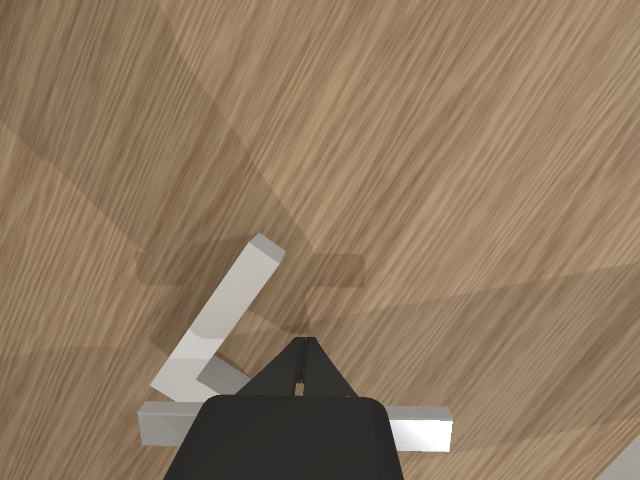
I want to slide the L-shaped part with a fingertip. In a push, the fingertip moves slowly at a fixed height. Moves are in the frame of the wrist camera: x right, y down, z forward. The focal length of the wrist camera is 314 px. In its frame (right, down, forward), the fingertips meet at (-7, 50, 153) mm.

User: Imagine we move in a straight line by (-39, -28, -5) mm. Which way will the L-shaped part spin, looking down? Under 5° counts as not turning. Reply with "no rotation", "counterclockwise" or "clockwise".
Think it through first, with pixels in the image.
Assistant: The push goes from (305, 341) to (222, 286).
In the image, it goes mostly left.
The center of mass is at (219, 335). Projected to the push's height, it's at (222, 331).
The push's line passes above the center of mass.
Pushing left, above the center of mass, turns it counterclockwise.
Answer: counterclockwise
